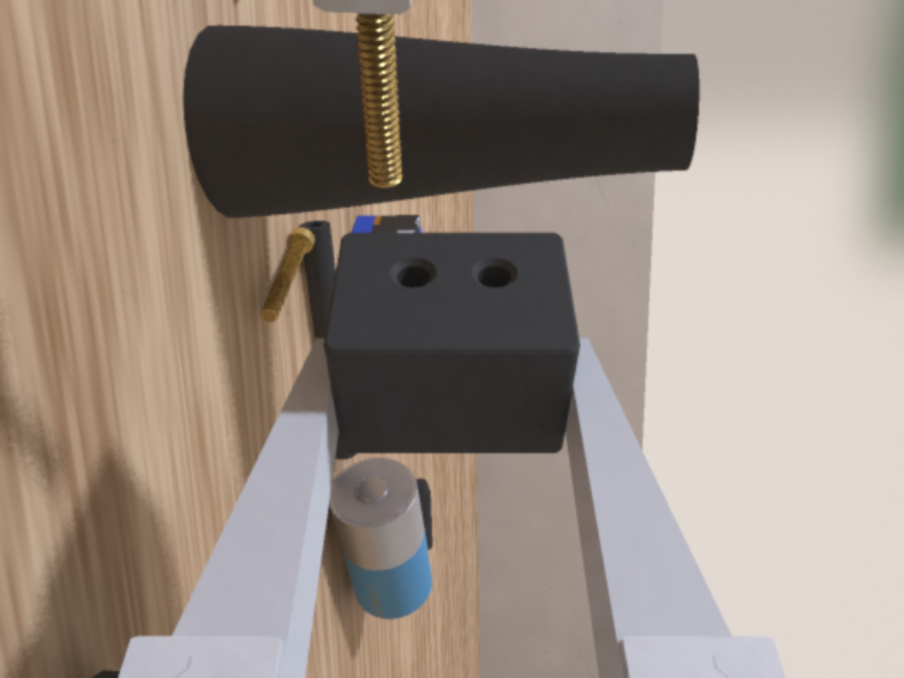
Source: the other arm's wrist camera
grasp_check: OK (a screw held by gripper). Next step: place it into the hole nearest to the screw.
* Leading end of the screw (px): (385, 179)
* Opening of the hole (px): (413, 272)
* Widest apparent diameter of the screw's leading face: 32 px
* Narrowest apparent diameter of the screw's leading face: 18 px
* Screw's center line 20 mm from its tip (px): (376, 47)
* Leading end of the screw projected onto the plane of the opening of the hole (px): (391, 262)
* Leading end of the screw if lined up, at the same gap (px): (409, 189)

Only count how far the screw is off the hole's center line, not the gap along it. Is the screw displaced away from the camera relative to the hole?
Yes

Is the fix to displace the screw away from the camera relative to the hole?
No

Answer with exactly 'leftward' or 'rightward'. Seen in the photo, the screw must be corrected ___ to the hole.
rightward

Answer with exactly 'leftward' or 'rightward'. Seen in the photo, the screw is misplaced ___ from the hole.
leftward
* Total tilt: 0.4°
